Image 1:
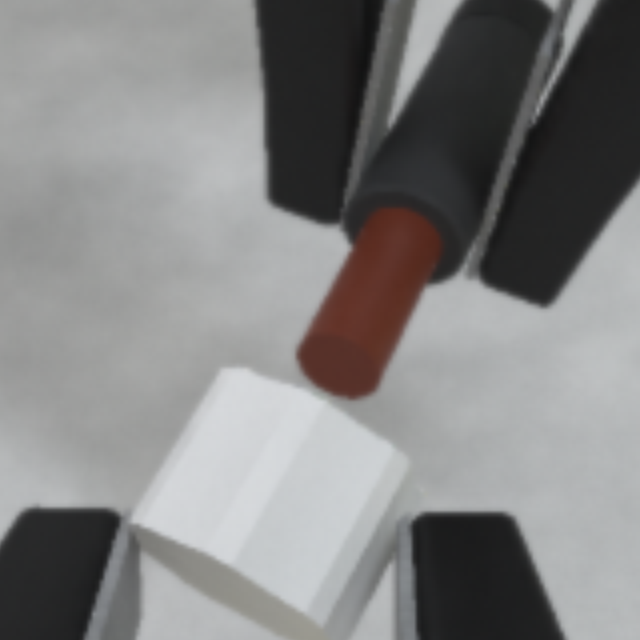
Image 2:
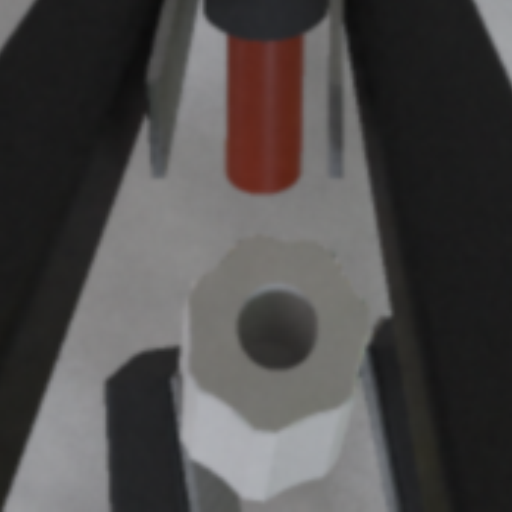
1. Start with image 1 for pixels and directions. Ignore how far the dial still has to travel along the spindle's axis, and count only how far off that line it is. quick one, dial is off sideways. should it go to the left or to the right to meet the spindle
to the left
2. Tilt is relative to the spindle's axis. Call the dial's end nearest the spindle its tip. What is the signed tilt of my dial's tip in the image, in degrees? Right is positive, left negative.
3°
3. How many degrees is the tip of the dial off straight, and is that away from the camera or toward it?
22°, toward the camera
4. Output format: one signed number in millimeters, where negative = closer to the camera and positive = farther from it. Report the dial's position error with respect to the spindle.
-7.6
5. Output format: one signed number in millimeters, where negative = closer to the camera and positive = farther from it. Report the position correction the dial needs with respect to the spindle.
7.6
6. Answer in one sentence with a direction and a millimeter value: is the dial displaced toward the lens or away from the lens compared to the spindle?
It is displaced 7.6 mm toward the lens.
